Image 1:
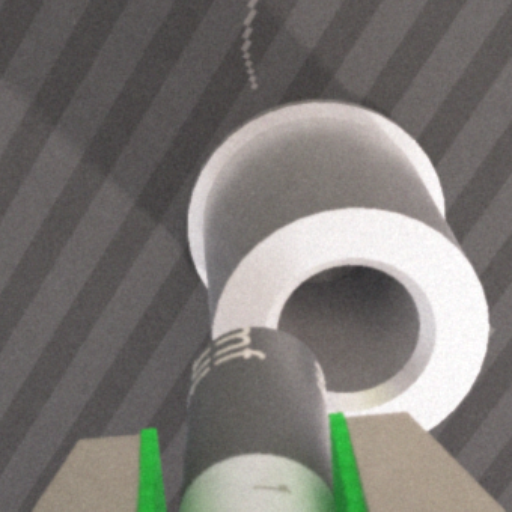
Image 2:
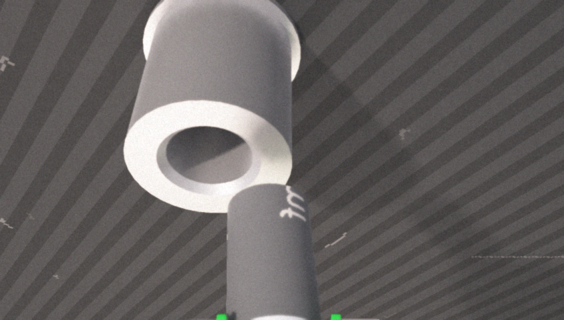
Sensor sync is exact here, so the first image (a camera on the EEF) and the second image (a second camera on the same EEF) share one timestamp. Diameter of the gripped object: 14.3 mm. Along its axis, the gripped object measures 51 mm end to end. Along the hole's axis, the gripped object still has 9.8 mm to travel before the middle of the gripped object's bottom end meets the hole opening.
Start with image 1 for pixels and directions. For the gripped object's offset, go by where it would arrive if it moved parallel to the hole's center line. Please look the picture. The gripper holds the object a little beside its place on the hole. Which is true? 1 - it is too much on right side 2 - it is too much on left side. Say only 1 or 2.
2

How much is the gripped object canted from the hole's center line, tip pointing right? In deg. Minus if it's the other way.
4

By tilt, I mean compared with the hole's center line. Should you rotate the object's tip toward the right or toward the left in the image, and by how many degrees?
Toward the left, 4°
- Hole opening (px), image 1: (350, 336)
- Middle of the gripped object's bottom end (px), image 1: (256, 385)
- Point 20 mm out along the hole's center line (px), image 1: (379, 431)
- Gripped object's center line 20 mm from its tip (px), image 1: (258, 496)
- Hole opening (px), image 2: (208, 162)
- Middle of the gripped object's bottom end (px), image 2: (268, 207)
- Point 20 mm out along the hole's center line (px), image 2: (197, 254)
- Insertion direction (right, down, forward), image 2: [0.01, -0.75, 0.67]
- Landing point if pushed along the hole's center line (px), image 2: (269, 165)
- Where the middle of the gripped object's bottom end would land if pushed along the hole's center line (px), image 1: (250, 341)

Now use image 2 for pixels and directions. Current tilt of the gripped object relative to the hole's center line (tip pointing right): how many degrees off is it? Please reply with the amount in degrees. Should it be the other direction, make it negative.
-4
